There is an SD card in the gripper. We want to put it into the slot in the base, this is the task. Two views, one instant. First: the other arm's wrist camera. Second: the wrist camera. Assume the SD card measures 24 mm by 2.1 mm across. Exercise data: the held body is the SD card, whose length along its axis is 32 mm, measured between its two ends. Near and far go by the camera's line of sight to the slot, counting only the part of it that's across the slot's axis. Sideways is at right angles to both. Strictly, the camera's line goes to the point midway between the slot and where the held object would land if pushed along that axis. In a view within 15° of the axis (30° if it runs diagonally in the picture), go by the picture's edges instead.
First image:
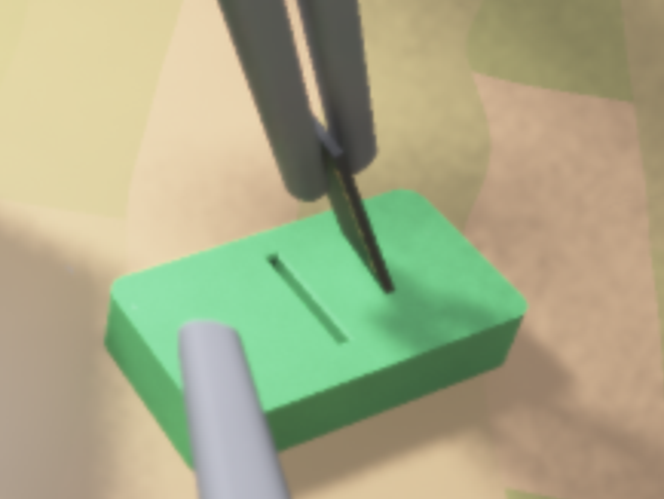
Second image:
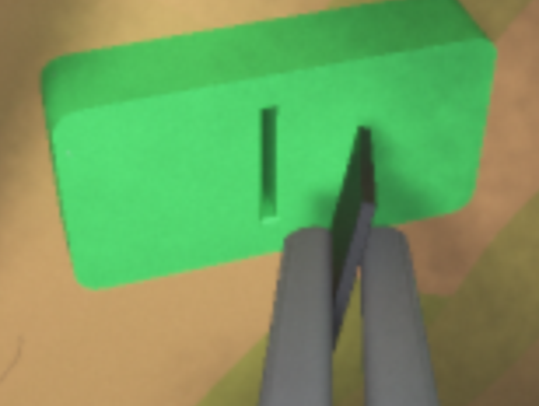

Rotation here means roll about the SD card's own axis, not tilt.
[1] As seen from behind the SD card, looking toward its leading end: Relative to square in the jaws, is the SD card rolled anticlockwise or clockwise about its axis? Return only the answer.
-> clockwise
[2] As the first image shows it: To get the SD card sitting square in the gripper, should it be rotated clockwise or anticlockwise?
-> anticlockwise
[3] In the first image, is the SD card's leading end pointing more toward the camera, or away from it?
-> away
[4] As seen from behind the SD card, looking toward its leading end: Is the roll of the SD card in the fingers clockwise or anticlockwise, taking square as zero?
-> clockwise
